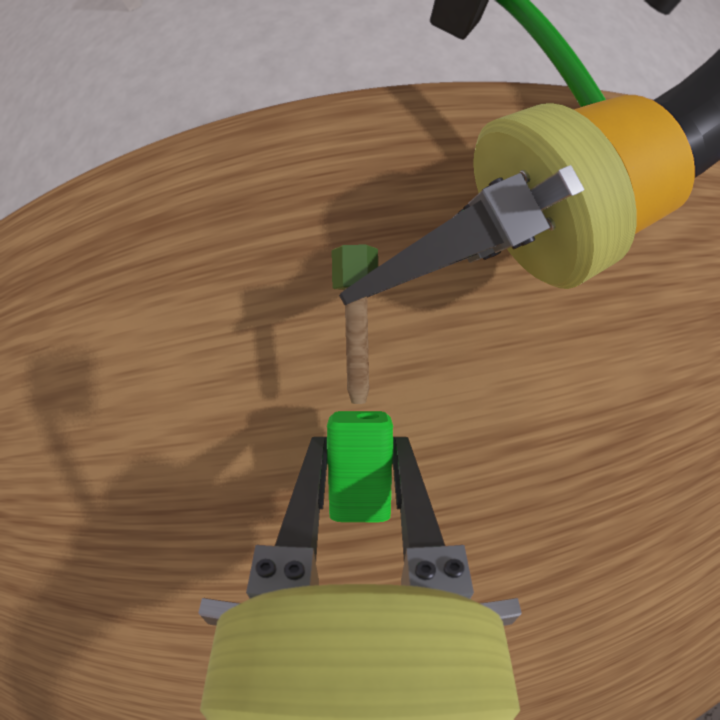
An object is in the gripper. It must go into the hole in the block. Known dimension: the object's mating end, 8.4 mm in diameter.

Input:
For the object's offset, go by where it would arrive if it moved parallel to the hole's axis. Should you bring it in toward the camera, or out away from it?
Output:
Out away from it
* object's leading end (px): (358, 402)
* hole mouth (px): (367, 416)
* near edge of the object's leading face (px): (358, 404)
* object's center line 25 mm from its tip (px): (356, 336)
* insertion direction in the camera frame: [0.00, 0.99, 0.13]
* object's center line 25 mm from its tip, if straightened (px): (358, 336)
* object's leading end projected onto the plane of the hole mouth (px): (358, 420)
